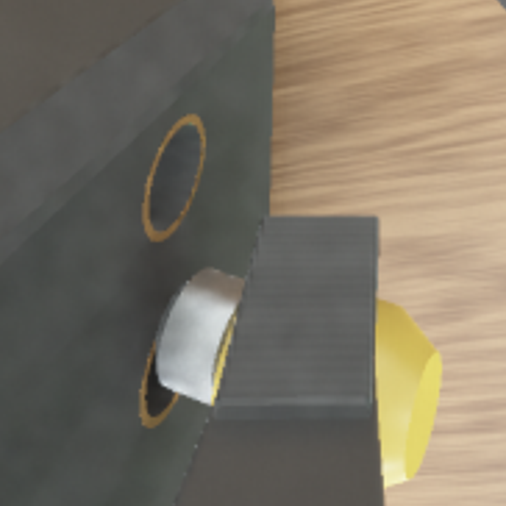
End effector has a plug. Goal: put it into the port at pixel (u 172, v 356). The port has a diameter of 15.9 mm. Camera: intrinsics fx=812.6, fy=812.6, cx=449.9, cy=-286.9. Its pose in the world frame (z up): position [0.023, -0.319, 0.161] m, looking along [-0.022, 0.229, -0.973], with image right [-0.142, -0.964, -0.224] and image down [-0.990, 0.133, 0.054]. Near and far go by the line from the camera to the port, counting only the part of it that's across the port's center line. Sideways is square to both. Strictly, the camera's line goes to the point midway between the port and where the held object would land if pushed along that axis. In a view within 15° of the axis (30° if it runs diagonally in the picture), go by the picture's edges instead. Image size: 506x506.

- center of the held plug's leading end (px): (178, 321)
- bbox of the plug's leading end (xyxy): [155, 280, 199, 363]
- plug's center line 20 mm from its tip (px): (288, 362)
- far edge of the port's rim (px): (189, 359)
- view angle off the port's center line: 67 degrees
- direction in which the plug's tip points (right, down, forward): [-0.94, -0.06, 0.33]
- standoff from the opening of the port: 4.9 mm
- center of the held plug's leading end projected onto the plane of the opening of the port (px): (150, 314)
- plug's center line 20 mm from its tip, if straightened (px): (296, 349)
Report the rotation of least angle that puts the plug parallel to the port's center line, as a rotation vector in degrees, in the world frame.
[7, -1, 0]
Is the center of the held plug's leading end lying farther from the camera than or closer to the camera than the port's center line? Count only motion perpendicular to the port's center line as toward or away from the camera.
closer
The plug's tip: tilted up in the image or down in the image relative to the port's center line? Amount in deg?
5 degrees up
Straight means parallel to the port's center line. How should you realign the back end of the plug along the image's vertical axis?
Tilt it up
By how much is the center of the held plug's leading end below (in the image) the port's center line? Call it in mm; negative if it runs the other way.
-4.4
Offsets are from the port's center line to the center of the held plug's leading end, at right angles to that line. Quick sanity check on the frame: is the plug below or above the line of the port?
Above
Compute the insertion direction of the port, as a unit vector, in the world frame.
[0.19, 0.98, 0.00]
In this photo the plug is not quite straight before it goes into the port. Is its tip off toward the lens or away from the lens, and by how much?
Away from the lens, 5°
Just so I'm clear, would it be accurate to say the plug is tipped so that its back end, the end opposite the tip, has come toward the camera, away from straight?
Yes
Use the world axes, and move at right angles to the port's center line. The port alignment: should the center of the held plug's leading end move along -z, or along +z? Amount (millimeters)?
6.9 mm -z
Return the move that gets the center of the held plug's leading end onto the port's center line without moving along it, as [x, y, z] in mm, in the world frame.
[-12.8, 2.4, -6.9]
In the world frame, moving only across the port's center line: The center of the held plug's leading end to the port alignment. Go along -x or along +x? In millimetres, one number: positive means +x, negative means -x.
-12.8
